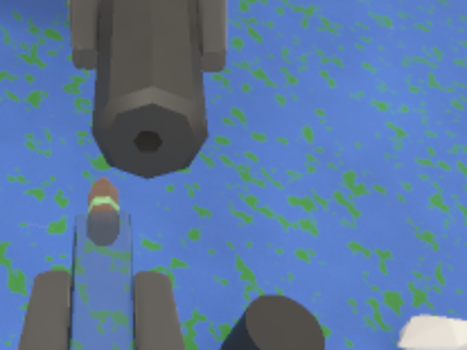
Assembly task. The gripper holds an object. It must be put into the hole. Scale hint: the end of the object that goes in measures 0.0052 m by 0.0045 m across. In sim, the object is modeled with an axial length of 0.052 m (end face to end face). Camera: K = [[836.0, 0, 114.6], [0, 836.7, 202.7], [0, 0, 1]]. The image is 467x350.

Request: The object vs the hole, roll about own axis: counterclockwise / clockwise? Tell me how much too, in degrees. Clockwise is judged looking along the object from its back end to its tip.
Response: counterclockwise, 8°
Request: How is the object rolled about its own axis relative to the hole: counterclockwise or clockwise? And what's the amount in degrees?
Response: counterclockwise, 8°
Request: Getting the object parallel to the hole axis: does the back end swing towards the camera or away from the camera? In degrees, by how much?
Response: away, 5°
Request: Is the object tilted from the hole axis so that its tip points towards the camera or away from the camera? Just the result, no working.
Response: away
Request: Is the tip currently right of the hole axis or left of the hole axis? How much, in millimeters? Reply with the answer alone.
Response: left, 7.7 mm
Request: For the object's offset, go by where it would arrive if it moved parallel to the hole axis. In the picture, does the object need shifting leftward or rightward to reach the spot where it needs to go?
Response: It needs shifting rightward.
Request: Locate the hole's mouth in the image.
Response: (148, 141)
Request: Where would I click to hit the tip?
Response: (103, 182)
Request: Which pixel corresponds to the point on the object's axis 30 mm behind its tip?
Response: (102, 305)
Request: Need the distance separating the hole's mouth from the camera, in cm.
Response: 15.3 cm
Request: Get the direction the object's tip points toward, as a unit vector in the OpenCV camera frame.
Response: [0.00, -0.61, 0.79]
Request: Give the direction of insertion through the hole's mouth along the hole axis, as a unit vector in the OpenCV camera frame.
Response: [0.02, -0.68, 0.74]
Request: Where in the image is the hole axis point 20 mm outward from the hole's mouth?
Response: (148, 217)
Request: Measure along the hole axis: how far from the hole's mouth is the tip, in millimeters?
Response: 10.8 mm
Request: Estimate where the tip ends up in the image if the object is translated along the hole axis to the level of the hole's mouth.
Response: (105, 143)
